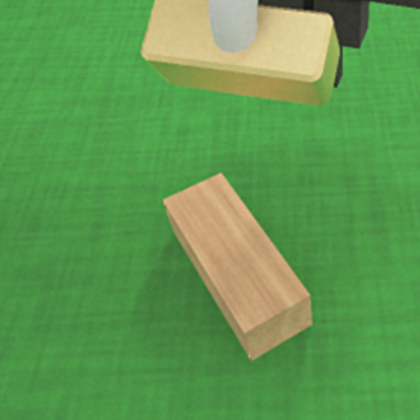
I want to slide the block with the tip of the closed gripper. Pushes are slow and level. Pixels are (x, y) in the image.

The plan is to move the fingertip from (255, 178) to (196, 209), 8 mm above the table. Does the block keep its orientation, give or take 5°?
No

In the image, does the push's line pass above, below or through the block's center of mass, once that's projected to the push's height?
Above it

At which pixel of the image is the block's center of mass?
(235, 260)

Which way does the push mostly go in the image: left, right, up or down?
left
